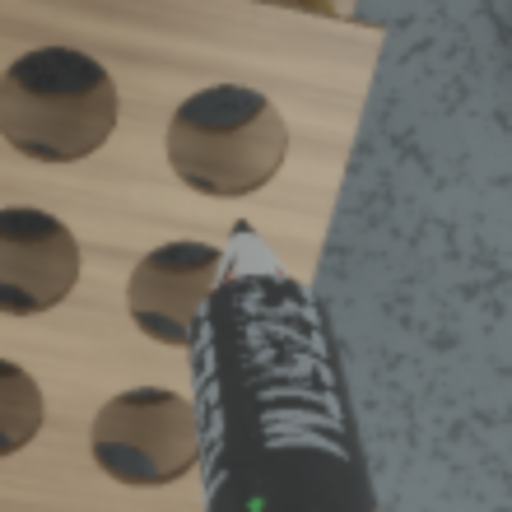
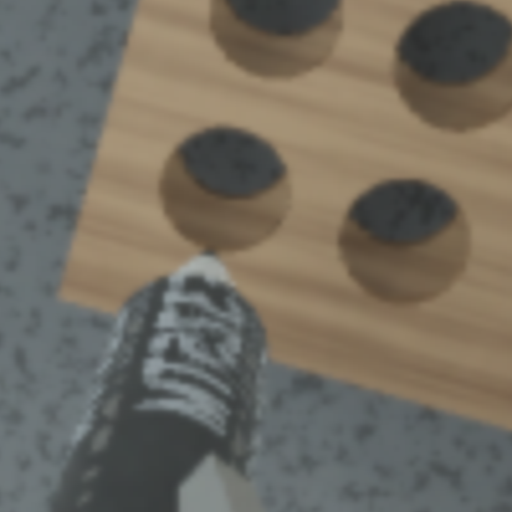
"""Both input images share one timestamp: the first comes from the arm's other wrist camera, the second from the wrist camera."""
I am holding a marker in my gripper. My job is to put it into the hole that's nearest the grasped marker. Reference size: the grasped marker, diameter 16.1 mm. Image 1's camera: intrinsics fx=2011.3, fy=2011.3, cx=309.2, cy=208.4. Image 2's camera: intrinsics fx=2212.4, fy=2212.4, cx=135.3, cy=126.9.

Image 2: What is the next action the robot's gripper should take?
It's lined up and straight, so slide it straight in.
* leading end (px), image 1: (240, 224)
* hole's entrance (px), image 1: (226, 142)
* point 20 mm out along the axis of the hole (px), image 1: (236, 199)
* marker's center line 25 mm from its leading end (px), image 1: (256, 314)
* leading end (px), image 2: (210, 255)
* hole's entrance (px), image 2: (224, 190)
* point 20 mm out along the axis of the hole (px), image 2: (214, 236)
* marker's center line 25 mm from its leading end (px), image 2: (193, 328)
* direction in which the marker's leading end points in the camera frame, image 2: [0.10, -0.24, 0.96]
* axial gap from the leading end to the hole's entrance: 27.6 mm
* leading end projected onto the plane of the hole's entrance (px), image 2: (225, 190)
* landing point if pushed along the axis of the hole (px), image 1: (226, 141)
